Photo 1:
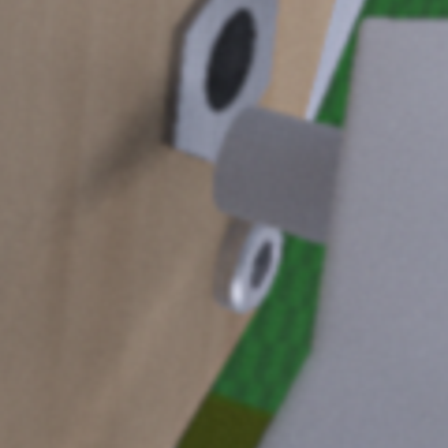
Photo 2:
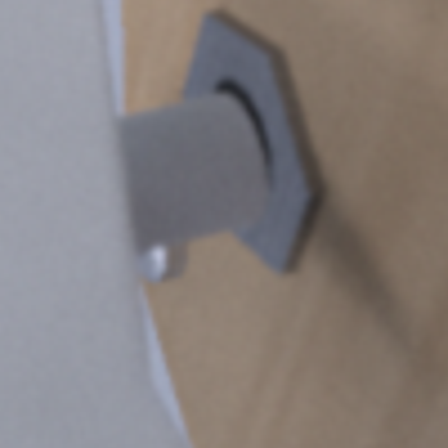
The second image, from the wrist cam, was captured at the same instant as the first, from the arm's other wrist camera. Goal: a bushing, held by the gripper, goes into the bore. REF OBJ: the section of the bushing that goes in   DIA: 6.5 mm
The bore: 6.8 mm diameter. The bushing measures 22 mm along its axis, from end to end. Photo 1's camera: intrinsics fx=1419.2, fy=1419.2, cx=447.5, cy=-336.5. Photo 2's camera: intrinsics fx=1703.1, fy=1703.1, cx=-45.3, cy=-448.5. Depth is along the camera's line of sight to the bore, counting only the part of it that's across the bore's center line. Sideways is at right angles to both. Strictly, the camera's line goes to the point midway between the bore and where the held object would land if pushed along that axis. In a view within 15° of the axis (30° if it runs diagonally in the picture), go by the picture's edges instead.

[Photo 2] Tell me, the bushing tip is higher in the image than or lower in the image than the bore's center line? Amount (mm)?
0.8 mm lower

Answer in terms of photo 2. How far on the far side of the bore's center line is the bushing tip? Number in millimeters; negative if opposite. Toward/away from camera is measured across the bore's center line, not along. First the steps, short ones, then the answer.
Photo 2: tip at [236, 158], bore at [240, 140]
Photo 1: tip at [239, 158], bore at [231, 59]
Let g be the gap along the axis, d the offset away from photo 2's camera, and s the offset downward in photo 2
s ≈ 0.8 mm
In photo 2 it looks 0.5 mm out along the axis: 0.91 g + 0.42 d = 0.5
In photo 1 it looks 5.5 mm across the axis (down is positive): -0.99 d - 0.14 s = 5.5
Solving: g = 3.2 mm, d = -5.7 mm
So: -5.7
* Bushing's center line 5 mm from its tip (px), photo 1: [311, 179]
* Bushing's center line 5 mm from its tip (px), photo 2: [148, 179]
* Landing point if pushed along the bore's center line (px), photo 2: [289, 145]
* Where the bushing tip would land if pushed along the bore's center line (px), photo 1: [195, 145]
